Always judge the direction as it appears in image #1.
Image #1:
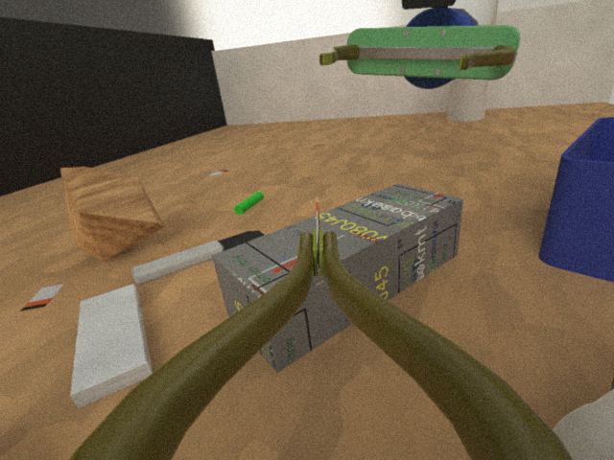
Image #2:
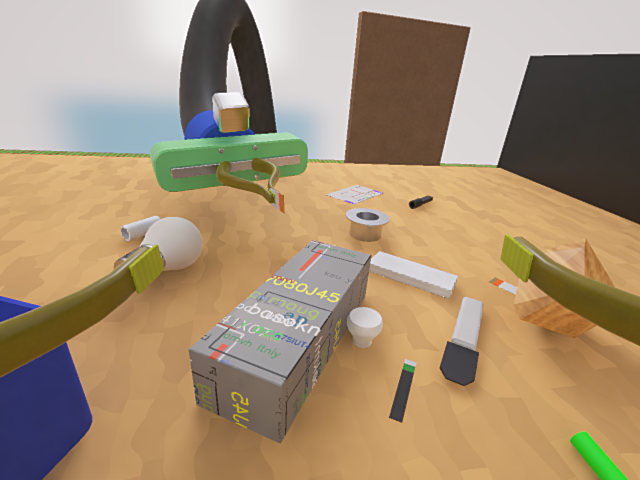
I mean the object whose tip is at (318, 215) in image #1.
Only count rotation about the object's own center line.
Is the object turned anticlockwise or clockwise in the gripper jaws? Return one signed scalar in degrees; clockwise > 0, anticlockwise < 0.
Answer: -2
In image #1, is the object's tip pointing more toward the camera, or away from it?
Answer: away
